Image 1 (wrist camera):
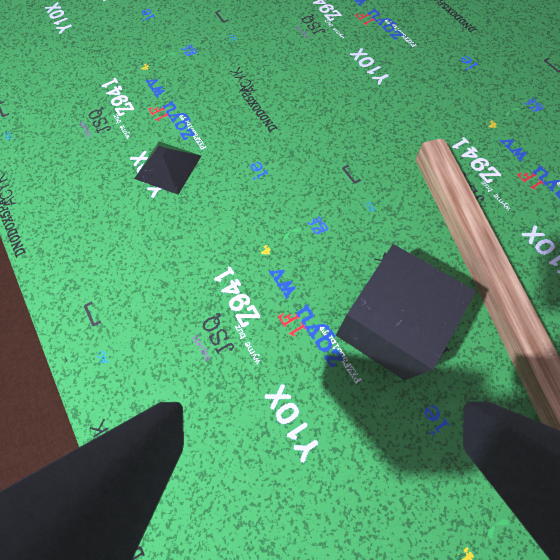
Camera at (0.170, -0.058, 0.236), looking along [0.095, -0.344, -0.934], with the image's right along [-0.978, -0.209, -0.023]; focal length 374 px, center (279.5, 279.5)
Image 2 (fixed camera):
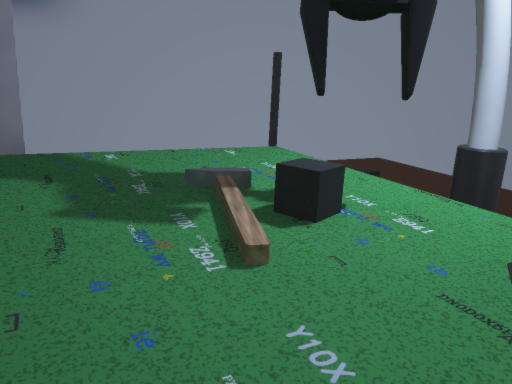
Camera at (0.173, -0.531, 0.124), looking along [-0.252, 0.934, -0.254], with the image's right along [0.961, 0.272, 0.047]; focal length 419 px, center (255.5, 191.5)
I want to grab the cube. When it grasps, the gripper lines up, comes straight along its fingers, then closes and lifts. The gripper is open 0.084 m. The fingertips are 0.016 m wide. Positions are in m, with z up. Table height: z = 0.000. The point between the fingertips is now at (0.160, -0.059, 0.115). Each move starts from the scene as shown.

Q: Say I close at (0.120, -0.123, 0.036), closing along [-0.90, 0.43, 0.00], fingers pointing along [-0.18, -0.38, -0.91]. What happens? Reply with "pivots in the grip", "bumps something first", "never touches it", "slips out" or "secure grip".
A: secure grip

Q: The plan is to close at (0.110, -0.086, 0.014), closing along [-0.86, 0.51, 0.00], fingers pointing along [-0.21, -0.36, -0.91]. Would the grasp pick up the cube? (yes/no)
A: no

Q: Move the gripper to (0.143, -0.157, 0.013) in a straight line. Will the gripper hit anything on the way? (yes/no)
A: yes

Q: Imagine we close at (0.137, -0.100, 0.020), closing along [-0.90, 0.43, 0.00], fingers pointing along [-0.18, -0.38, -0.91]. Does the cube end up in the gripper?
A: No.

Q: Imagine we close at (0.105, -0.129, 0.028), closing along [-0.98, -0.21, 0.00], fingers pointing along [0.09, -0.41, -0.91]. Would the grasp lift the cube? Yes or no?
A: No

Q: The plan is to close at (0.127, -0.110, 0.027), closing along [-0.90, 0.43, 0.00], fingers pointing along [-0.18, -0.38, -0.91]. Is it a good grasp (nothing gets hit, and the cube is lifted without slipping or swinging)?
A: Yes

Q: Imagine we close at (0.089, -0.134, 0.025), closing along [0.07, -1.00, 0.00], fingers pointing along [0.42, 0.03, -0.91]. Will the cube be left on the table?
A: Yes

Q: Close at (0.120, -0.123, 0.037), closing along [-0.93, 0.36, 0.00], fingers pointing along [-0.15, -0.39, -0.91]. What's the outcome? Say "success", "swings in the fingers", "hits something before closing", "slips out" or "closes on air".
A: success

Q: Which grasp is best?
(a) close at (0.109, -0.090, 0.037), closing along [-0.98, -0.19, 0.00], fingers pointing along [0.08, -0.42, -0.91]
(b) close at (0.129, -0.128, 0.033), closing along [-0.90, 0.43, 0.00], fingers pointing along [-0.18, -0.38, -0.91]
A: (b)

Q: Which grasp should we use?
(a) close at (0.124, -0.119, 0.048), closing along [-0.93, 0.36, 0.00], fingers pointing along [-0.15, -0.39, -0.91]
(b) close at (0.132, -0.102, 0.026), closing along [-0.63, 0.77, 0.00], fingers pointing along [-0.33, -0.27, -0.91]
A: (a)

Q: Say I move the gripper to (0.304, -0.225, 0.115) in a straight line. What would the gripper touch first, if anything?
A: Nothing

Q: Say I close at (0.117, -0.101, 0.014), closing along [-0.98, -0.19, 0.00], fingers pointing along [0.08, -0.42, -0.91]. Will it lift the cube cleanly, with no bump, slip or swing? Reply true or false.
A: false

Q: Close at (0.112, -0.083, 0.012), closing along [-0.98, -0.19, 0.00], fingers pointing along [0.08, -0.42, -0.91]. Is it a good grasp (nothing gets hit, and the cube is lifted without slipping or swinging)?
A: No.
